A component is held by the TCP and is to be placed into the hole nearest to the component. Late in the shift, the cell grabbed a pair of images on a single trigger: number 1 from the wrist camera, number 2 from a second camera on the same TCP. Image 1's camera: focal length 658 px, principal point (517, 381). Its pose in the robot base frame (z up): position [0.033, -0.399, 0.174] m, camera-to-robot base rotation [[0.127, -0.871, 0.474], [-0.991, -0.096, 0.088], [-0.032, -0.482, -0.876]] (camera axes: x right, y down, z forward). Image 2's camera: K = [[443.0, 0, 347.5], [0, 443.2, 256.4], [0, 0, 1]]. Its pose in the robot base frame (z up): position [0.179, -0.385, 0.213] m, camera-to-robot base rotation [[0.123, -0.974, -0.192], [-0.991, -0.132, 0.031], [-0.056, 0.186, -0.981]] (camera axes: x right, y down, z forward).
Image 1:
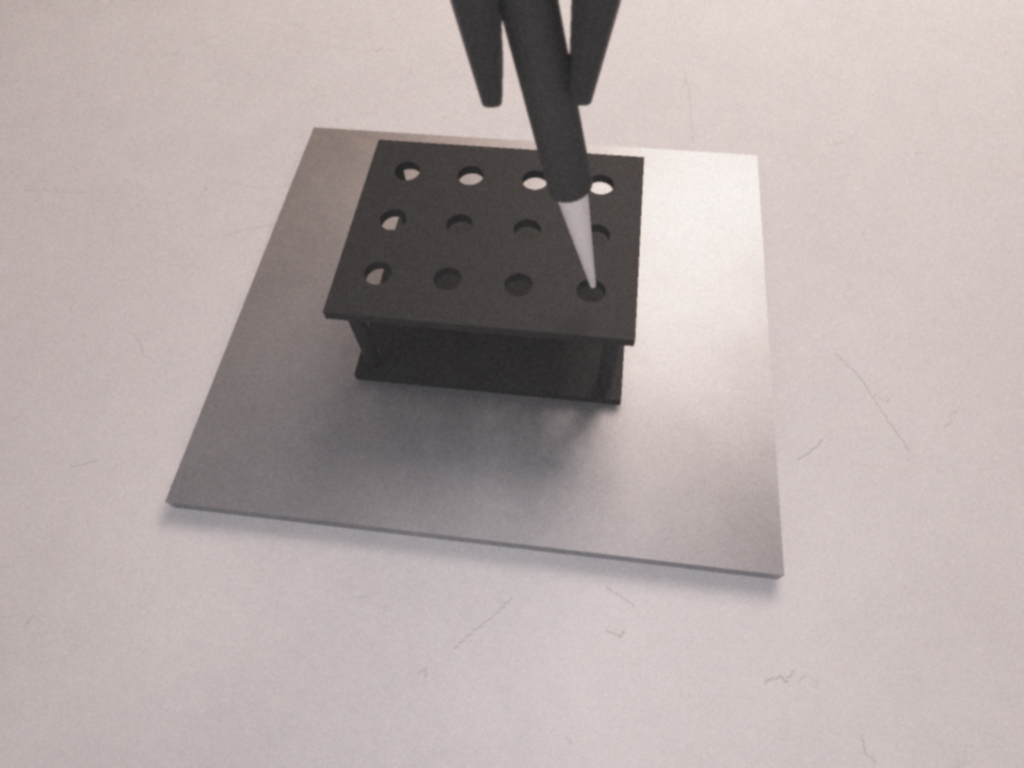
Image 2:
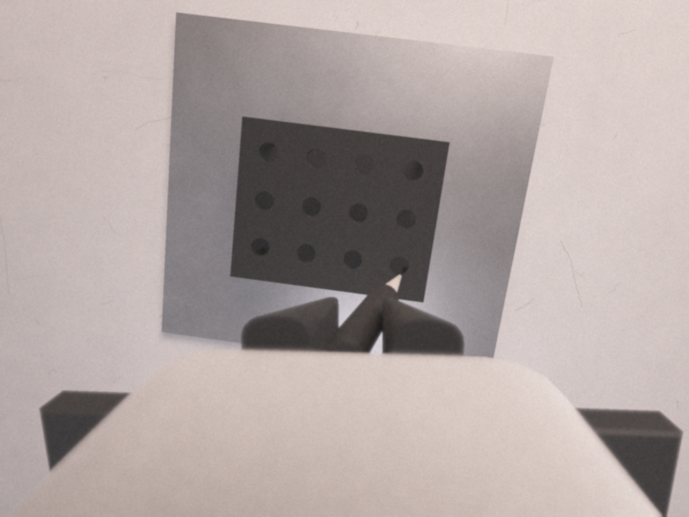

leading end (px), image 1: (593, 285)
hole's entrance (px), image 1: (591, 290)
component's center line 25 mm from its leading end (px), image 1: (578, 219)
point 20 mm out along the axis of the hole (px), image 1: (596, 241)
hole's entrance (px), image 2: (399, 265)
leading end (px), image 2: (399, 276)
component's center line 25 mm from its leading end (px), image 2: (389, 290)
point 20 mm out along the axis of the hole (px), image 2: (402, 276)
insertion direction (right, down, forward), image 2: [0.06, -0.19, 0.98]
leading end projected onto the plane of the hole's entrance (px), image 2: (398, 272)
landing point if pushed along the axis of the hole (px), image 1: (591, 300)
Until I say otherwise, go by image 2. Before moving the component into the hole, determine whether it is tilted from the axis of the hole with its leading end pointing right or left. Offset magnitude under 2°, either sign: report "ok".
right
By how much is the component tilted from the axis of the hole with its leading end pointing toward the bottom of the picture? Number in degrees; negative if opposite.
1
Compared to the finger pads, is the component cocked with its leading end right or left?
right
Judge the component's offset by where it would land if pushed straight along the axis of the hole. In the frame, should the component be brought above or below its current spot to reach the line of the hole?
Above
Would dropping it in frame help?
No
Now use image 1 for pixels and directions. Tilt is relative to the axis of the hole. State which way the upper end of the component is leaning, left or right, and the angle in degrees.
Left, 12 degrees
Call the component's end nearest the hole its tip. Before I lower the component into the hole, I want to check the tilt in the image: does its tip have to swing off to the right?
No
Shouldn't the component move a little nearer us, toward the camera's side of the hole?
No
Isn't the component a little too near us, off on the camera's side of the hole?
Yes
